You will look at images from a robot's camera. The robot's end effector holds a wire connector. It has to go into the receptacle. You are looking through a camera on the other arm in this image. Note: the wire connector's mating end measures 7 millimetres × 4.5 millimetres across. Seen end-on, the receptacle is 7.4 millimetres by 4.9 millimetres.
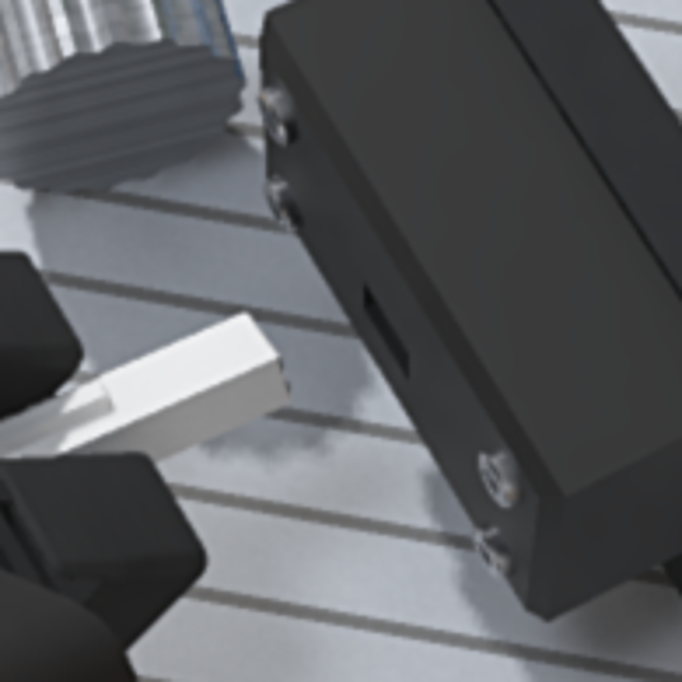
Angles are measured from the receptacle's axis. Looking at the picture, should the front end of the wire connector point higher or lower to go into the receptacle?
higher

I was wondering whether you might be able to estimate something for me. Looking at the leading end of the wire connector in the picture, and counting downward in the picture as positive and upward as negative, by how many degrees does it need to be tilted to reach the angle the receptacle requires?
-2.6°

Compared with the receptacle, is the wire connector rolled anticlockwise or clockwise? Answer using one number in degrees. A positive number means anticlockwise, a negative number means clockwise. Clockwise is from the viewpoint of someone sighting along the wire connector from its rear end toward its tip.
30.4

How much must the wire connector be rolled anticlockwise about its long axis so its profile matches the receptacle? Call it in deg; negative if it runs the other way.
-30.4

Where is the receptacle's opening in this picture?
(386, 331)

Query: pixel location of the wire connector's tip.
(271, 356)

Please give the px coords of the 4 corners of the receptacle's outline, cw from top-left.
(363, 279), (410, 355), (409, 382), (363, 308)

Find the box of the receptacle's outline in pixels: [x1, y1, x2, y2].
[363, 279, 410, 382]

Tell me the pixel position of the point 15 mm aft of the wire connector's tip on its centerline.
(93, 434)

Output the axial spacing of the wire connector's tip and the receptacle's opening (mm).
9.2 mm

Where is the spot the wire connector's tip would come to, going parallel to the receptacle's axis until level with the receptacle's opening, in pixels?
(375, 304)

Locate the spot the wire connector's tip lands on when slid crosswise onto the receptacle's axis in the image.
(283, 383)

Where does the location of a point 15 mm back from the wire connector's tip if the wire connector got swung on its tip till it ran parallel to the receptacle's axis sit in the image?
(98, 442)
